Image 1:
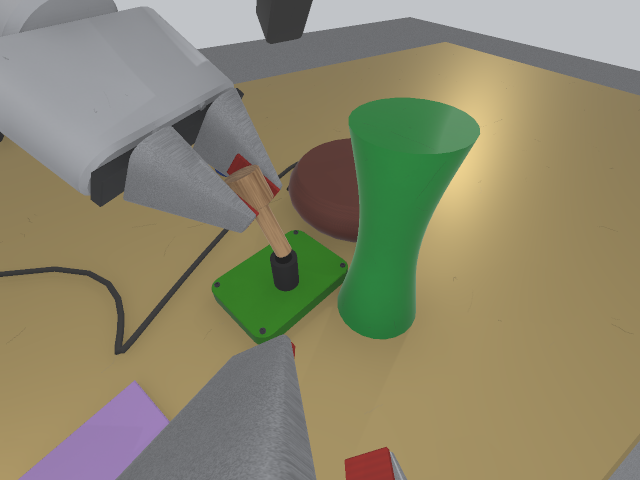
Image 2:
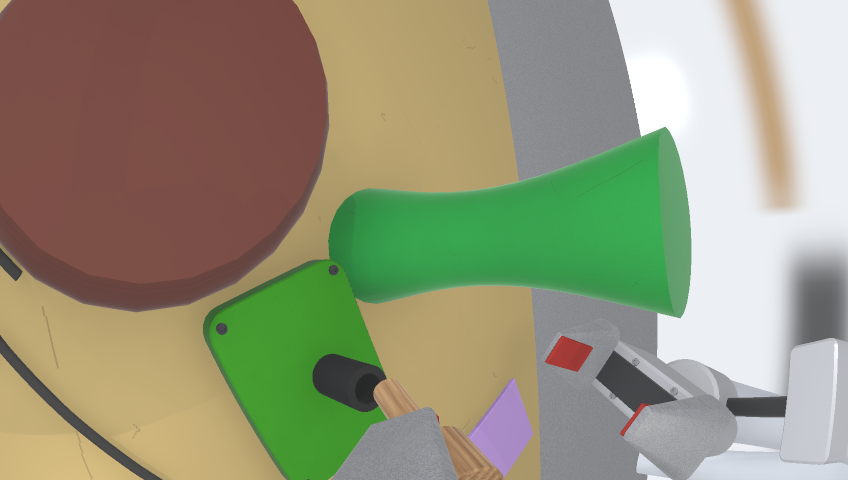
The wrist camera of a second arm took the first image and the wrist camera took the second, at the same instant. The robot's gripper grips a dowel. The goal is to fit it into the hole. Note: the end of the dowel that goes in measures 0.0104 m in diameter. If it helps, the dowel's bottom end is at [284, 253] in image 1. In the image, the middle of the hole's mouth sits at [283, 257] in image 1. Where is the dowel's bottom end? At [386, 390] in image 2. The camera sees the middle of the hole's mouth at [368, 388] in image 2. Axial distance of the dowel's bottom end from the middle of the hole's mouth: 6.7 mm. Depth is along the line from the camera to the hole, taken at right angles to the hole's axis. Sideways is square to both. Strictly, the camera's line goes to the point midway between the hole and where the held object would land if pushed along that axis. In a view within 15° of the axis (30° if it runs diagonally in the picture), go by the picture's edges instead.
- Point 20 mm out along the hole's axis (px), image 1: [280, 234]
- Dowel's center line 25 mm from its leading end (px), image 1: [266, 220]
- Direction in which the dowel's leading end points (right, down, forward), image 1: [0.37, 0.79, 0.49]
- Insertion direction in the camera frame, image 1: [0.01, 0.72, 0.69]
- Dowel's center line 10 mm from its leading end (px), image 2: [397, 405]
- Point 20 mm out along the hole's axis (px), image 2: [406, 401]
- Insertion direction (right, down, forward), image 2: [-0.71, 0.06, 0.71]
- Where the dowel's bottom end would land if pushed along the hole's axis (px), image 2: [374, 386]
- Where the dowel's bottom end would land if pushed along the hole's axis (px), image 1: [285, 260]
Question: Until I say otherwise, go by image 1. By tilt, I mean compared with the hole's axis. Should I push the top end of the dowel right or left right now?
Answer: Right
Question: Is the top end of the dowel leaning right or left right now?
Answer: Left
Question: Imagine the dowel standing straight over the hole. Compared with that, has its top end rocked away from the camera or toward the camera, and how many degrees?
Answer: Away from the camera, 15.3 degrees.
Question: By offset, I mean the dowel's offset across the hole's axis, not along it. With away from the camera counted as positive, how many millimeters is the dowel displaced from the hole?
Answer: -3 mm
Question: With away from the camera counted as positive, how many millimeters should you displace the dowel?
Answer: 3 mm
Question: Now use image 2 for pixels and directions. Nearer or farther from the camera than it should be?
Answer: farther
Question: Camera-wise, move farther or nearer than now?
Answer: Nearer
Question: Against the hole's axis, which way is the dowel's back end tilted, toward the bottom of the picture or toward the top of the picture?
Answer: Down
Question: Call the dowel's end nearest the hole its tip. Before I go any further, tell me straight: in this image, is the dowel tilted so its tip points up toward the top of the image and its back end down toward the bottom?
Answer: Yes
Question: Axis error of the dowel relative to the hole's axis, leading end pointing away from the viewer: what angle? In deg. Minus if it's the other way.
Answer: 10.2
